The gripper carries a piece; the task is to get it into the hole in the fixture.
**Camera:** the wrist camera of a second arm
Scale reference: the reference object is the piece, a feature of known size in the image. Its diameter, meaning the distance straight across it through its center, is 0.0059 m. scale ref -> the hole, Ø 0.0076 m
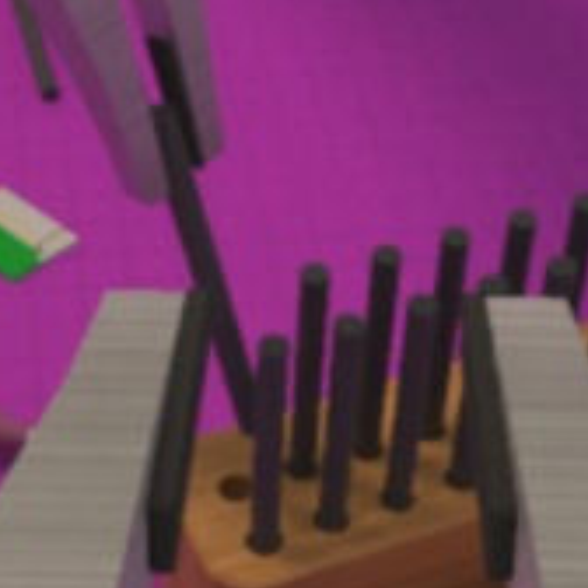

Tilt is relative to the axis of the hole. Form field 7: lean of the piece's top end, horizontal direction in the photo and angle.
Left, 14°
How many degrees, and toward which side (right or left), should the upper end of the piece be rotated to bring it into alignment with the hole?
14° to the right
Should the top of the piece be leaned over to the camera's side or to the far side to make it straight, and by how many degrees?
To the camera's side, 4 degrees.
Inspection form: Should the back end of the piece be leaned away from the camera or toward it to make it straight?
The back end should be leaned 4° toward the camera.
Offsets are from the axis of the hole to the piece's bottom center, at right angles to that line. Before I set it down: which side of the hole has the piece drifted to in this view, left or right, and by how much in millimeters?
Right, 3.1 millimeters
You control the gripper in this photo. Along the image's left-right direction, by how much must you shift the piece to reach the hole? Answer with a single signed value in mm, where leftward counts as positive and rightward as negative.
+3.1 mm
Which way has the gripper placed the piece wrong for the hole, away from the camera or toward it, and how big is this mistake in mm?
Toward the camera, 3.2 mm.
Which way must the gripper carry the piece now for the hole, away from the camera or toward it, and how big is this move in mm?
Away from the camera, 3.2 mm.
